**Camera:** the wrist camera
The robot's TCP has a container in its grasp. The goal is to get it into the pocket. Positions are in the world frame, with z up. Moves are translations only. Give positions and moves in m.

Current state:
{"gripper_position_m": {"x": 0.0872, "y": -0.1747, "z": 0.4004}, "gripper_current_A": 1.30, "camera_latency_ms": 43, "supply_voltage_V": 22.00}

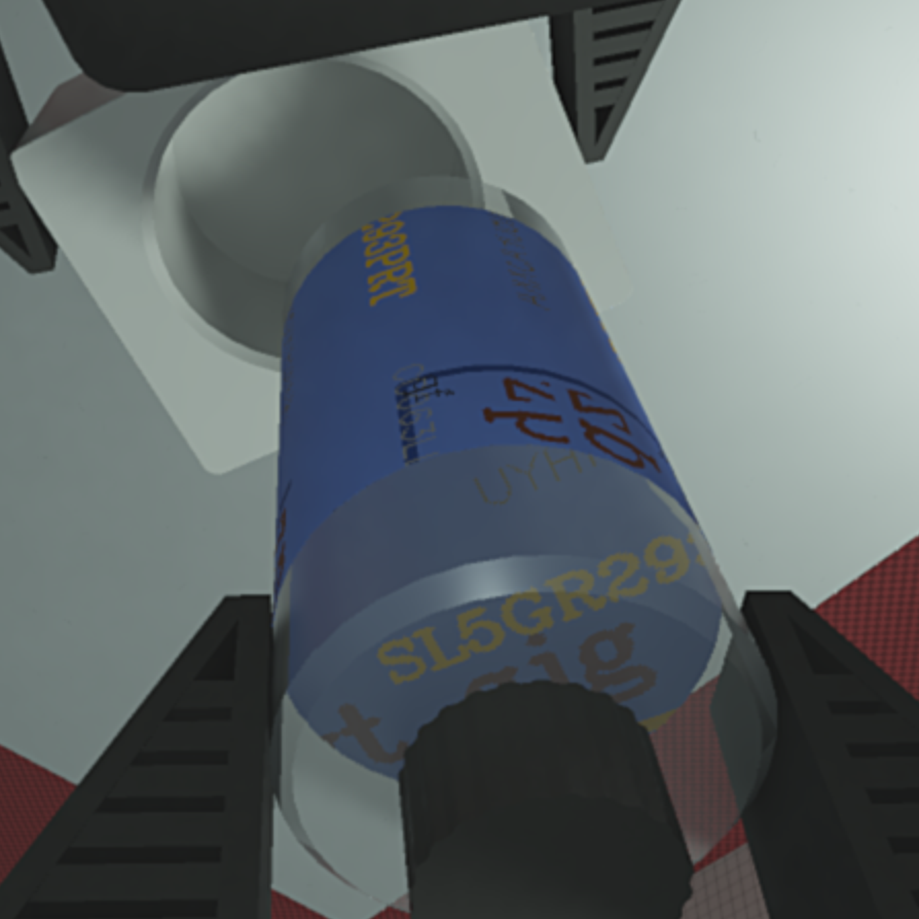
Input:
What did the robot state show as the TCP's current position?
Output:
{"x": 0.0872, "y": -0.1747, "z": 0.4004}

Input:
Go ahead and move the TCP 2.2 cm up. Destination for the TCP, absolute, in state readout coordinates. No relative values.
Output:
{"x": 0.0872, "y": -0.1747, "z": 0.4224}
